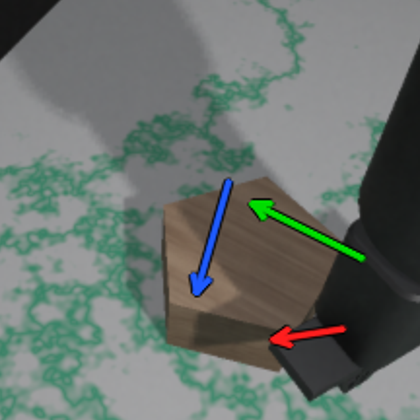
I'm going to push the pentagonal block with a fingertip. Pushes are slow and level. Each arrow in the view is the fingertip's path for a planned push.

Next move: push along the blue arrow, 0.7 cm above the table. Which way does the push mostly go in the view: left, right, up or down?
down

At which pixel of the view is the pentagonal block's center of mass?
(243, 272)

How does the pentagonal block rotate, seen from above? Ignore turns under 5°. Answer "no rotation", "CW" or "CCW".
CCW
